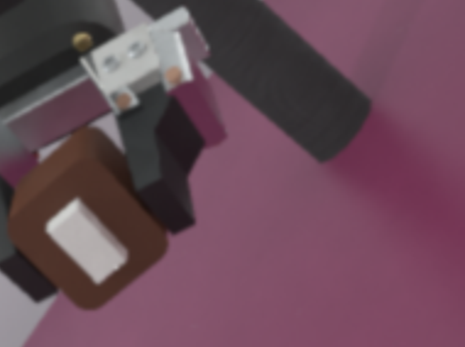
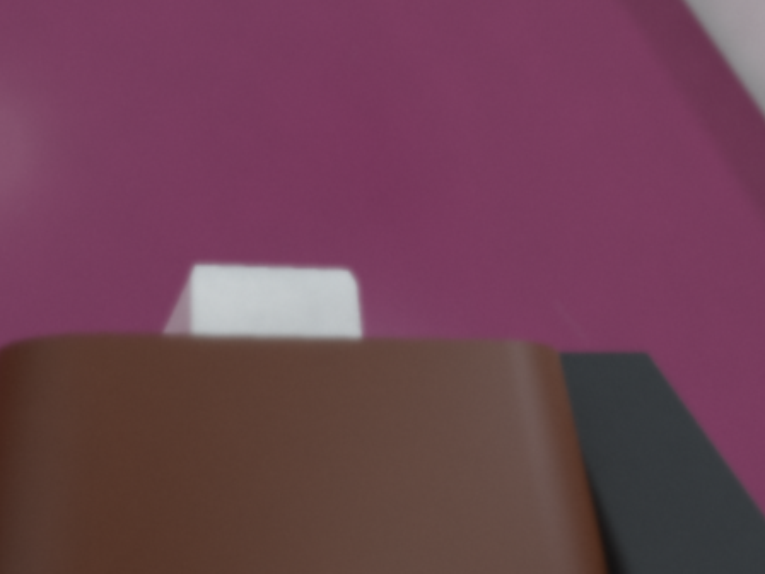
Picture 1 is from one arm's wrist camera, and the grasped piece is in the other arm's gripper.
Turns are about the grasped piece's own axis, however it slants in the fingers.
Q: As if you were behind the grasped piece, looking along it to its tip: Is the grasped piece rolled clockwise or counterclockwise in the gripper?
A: Clockwise

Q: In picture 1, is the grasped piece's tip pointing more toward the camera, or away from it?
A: Toward

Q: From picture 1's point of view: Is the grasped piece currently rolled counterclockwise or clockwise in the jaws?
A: Counterclockwise

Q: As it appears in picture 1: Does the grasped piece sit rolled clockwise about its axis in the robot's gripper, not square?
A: No

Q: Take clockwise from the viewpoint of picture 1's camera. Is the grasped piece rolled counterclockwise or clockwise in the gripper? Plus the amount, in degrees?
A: Counterclockwise, 12 degrees
